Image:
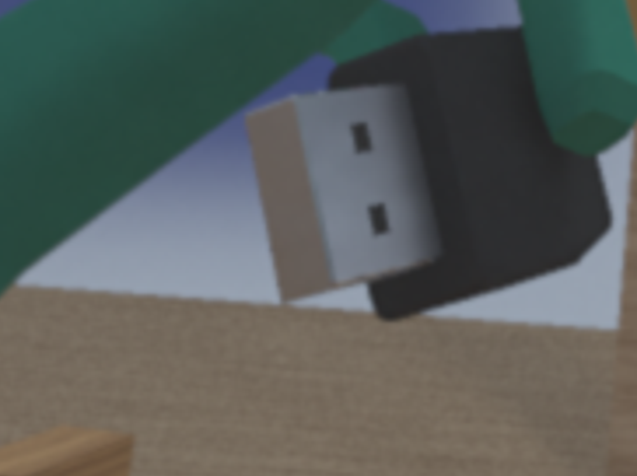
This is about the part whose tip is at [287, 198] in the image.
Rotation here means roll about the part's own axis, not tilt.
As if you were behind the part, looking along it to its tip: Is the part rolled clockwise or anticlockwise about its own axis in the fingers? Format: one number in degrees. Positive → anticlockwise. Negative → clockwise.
+14
